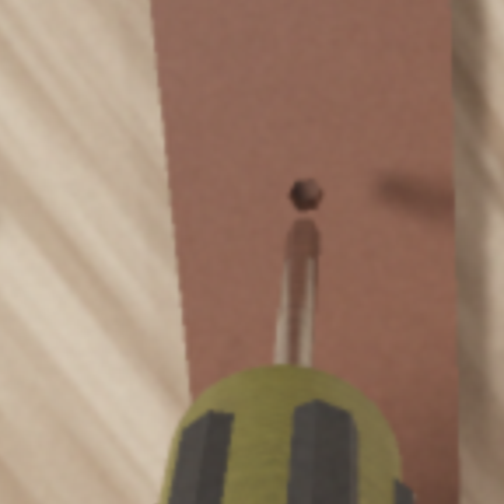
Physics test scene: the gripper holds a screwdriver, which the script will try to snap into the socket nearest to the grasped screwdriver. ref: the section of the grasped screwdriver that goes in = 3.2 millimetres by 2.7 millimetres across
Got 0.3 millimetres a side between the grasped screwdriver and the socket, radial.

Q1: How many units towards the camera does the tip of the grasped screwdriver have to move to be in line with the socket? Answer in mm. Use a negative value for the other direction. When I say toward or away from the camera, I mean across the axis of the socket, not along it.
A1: -3.0
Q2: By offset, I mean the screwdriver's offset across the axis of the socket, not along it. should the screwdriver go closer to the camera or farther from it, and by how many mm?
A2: farther from the camera, 3.0 mm
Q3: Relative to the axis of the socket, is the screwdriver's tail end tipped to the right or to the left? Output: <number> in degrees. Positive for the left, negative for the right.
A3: 3
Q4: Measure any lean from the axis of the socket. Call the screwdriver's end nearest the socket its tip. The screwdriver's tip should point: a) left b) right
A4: a
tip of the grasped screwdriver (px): [303, 233]
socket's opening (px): [306, 195]
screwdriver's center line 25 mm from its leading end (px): [295, 336]
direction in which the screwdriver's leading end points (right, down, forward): [0.04, -0.56, 0.83]
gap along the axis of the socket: 19.8 mm
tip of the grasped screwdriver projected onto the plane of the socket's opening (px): [300, 166]
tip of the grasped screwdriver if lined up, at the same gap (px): [310, 263]
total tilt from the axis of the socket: 3°
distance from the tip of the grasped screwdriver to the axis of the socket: 3.0 mm
